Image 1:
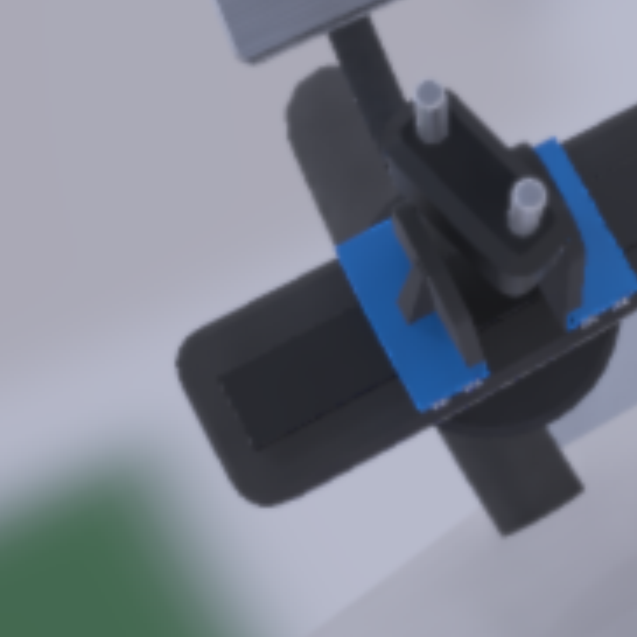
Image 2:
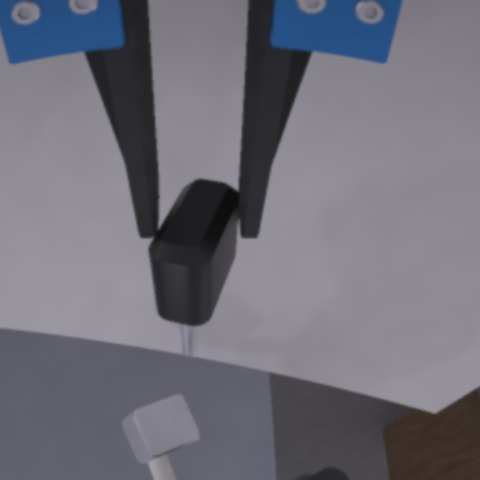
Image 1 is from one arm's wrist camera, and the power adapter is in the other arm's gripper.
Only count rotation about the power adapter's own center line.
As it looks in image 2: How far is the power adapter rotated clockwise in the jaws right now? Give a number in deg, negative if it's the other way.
17
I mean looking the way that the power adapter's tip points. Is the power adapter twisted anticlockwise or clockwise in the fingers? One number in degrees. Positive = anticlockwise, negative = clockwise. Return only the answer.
-17
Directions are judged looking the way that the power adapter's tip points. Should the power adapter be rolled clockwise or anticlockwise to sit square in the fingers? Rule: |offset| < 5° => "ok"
Anticlockwise
